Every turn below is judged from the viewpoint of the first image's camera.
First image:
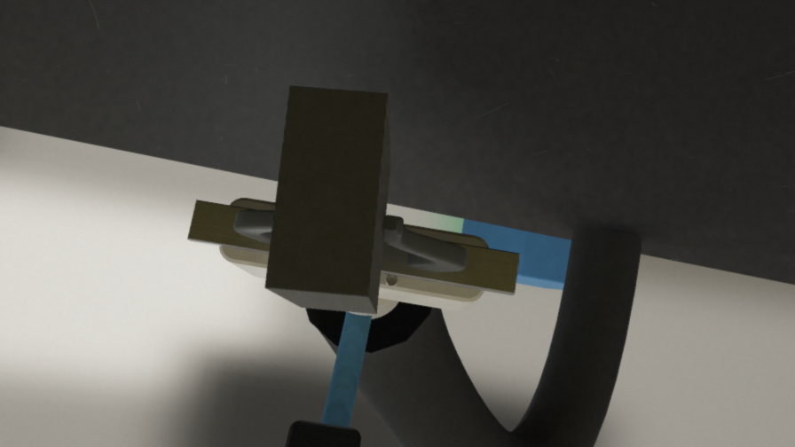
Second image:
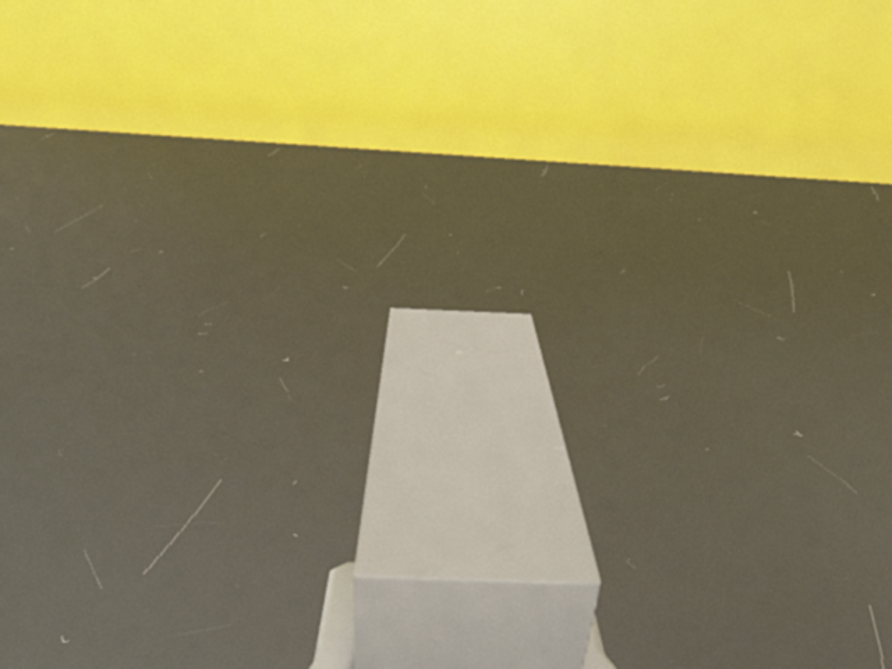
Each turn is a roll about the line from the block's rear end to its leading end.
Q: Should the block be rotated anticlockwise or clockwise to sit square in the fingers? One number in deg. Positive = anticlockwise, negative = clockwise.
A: -4.6
